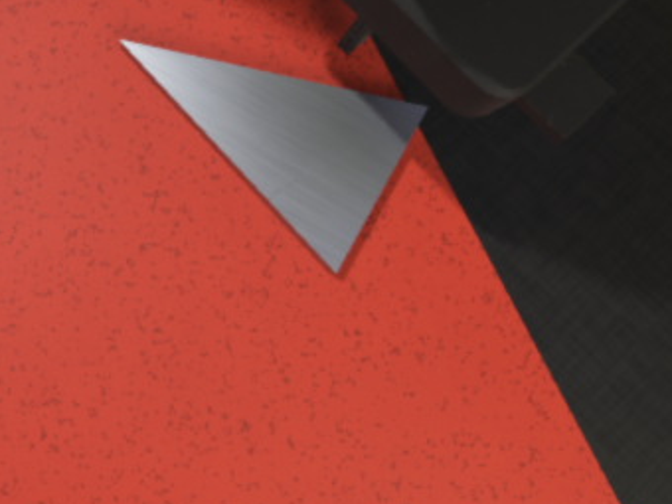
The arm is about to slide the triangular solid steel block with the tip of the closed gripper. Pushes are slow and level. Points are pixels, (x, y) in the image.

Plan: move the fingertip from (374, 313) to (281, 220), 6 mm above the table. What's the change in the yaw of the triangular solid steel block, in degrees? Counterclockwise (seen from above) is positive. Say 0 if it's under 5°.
-18
